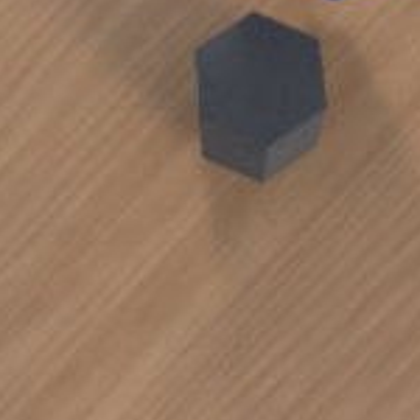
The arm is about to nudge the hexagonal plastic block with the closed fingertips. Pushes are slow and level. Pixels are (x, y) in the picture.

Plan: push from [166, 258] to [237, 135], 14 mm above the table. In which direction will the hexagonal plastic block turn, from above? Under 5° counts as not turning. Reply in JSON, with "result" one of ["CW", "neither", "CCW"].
{"result": "neither"}
